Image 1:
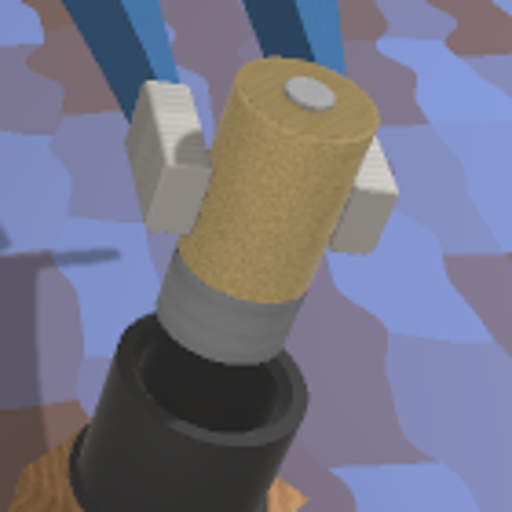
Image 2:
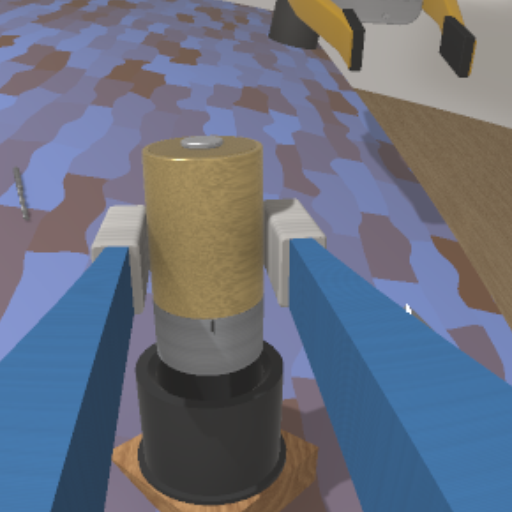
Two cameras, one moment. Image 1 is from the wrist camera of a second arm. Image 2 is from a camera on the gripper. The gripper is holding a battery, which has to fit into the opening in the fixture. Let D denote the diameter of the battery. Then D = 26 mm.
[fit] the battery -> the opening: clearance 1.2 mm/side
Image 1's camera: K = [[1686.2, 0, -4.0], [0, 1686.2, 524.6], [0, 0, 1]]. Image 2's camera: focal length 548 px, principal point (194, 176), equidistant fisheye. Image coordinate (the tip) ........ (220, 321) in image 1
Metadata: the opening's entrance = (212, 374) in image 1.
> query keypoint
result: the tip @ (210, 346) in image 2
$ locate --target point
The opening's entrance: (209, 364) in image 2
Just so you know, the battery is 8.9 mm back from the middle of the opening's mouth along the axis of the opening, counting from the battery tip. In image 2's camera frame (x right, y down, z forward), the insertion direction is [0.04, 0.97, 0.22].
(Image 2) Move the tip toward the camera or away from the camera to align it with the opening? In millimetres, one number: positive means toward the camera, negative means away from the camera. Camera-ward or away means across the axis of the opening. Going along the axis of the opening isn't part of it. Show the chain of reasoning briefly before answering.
Image 2: tip at (210, 346), opening at (209, 364)
Image 1: tip at (220, 321), opening at (212, 374)
Let g be the gap along the axis, d the offset away from image 2's camera, and s the offset to the right in image 2
s ≈ 0.3 mm
In image 2 it looks 4.5 mm out along the axis: 0.84 g + 0.54 d = 4.5
In image 1 it looks 10.0 mm out along the axis: 0.78 g - 0.58 d - 0.25 s = 10.0
Solving: g = 8.9 mm, d = -5.5 mm
=> -5.5
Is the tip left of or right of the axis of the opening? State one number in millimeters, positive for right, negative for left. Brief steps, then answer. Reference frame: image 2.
Tip at (210, 346), opening at (209, 364)
Gap along the axis ≈ 8.9 mm
Pushed straight in, it lands at (210, 376)
Its miss has a component of 1.3 px right
Scale that way ≈ 3.9 px/mm
Offset = 1.3 / 3.9 = 0.3 mm
=> 0.3
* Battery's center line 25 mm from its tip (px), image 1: (261, 215)
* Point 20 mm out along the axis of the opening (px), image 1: (244, 296)
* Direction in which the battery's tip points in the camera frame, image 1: [-0.21, 0.68, 0.70]
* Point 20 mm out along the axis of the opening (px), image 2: (207, 296)
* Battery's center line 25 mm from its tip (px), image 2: (206, 253)
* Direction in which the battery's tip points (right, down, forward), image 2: [0.04, 0.97, 0.25]
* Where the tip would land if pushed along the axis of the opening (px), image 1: (206, 355)
